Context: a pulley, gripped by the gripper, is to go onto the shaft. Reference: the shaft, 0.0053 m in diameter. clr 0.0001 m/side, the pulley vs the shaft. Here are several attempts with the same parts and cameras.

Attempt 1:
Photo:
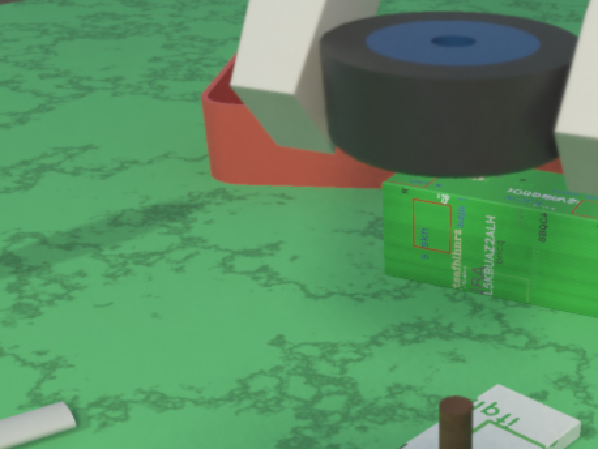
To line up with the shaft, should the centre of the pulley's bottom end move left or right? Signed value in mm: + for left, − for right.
-0.6
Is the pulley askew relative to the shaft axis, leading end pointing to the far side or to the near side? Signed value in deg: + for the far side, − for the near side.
2
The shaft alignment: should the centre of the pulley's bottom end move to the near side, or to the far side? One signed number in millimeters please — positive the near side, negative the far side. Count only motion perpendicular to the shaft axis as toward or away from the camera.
1.3
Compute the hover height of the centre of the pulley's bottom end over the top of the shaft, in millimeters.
41.4

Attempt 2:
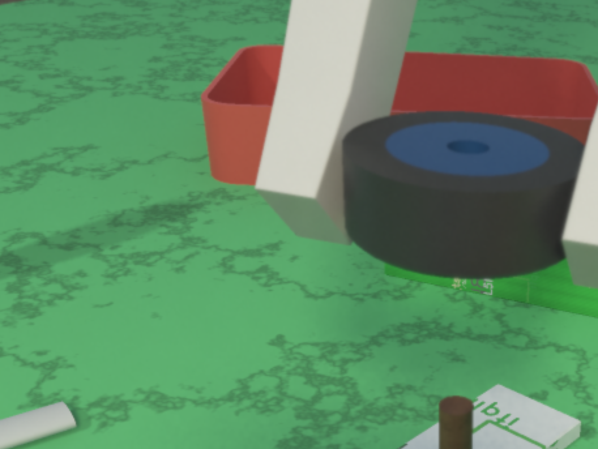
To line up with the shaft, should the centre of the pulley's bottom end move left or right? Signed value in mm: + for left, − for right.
0.9
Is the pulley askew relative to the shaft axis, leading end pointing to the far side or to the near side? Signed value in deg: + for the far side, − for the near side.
0
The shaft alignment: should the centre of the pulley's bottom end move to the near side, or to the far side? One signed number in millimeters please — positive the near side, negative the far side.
0.7
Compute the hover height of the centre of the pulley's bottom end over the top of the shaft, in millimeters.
28.3

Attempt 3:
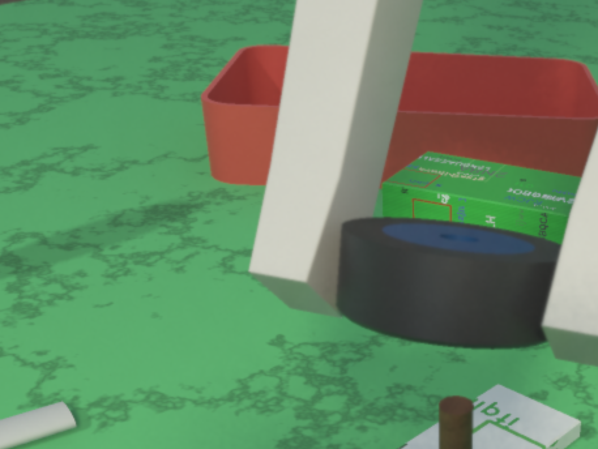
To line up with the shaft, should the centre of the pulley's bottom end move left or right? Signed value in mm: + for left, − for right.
-1.0
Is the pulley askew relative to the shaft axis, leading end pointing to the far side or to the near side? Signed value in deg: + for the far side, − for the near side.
-14
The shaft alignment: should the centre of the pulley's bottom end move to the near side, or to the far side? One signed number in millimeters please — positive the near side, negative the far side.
-0.5
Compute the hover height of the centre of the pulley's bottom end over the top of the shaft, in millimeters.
15.2

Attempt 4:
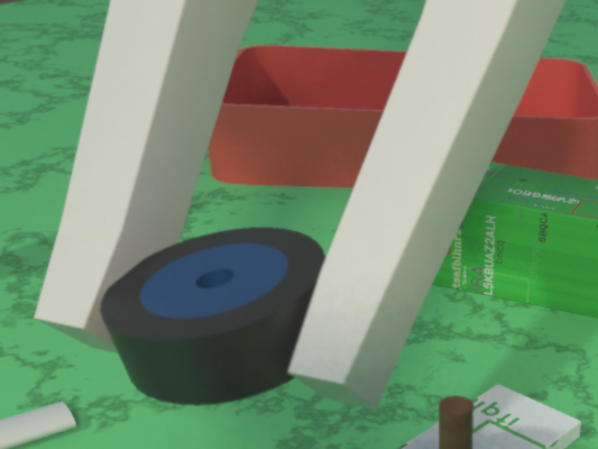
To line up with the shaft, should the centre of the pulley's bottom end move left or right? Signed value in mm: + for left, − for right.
-32.0
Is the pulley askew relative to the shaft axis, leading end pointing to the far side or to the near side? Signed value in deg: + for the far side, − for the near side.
3
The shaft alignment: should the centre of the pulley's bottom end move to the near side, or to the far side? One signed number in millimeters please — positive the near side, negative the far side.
13.3
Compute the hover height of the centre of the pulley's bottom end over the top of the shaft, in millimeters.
5.0

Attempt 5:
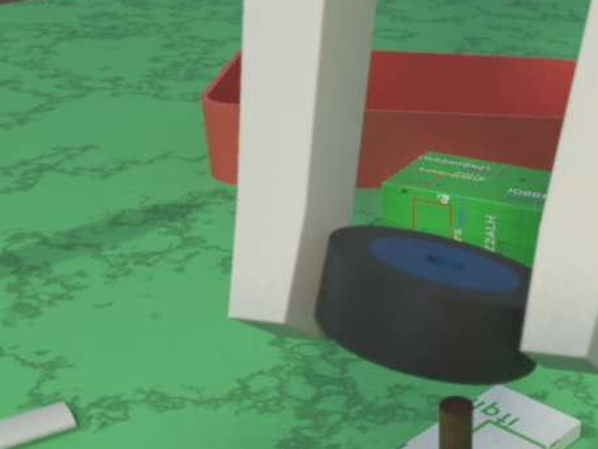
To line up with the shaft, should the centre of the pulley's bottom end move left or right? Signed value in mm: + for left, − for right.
-4.3
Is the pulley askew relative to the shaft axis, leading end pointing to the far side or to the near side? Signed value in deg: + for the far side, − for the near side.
-10
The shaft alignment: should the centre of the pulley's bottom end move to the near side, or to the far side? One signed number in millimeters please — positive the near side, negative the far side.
-1.7
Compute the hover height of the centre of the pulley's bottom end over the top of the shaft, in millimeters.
12.4

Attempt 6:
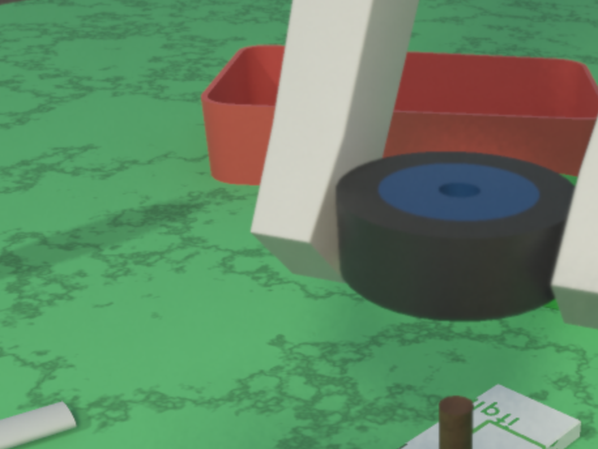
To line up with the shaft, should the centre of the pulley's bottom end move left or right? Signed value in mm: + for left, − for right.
0.0
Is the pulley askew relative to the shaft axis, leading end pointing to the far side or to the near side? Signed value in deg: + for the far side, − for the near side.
0
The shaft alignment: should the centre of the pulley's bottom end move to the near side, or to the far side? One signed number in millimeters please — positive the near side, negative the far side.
0.0
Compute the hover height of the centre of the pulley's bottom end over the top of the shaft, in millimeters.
22.6

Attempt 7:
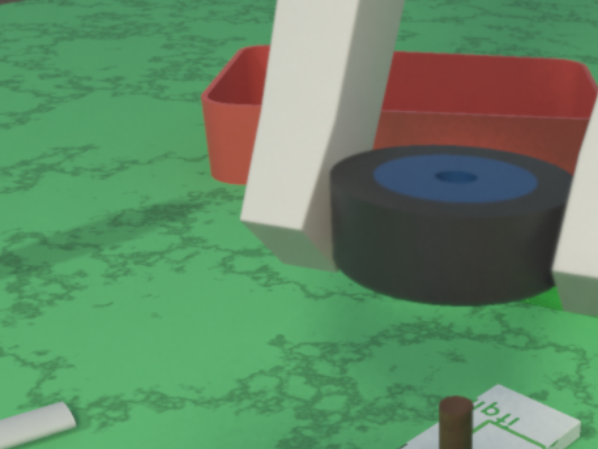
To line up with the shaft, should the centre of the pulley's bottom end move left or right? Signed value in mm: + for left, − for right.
-0.6
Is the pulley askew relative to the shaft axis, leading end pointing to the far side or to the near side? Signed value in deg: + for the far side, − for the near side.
-3
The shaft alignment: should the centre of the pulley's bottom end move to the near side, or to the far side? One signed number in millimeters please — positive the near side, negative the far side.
-2.0
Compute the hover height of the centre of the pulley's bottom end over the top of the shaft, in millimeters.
24.9

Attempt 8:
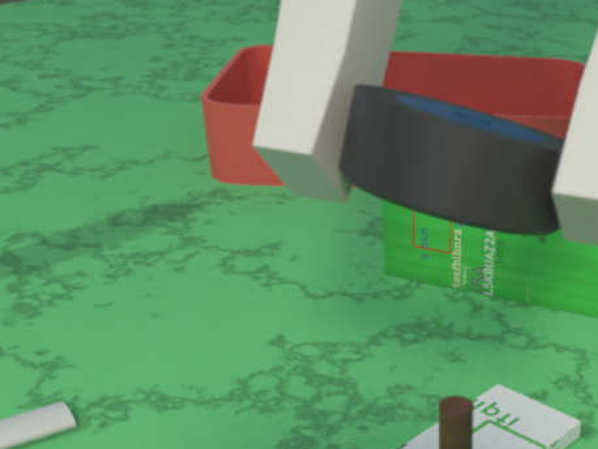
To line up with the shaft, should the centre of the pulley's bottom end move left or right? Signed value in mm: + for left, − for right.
-1.0
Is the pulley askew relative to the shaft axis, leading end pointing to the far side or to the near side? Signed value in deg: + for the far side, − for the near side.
-11
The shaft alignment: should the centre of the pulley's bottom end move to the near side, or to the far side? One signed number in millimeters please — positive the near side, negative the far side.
7.0
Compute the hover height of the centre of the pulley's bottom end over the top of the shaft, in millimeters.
30.1
